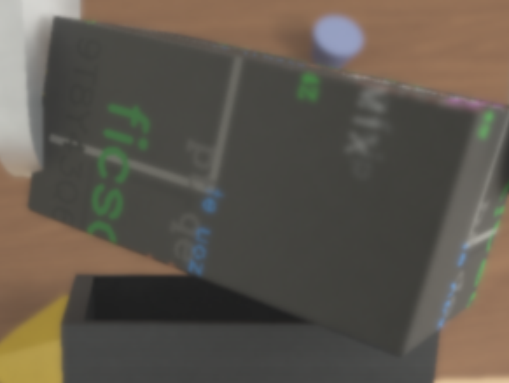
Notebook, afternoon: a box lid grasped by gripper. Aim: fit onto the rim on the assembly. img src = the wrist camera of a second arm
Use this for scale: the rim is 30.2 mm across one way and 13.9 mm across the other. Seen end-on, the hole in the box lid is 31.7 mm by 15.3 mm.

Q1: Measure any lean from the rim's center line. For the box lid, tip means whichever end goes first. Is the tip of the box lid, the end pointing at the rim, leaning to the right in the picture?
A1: No
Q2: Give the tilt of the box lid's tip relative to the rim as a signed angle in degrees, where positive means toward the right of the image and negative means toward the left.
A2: -11°
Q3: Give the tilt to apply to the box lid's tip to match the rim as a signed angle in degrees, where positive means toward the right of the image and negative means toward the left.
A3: +11°
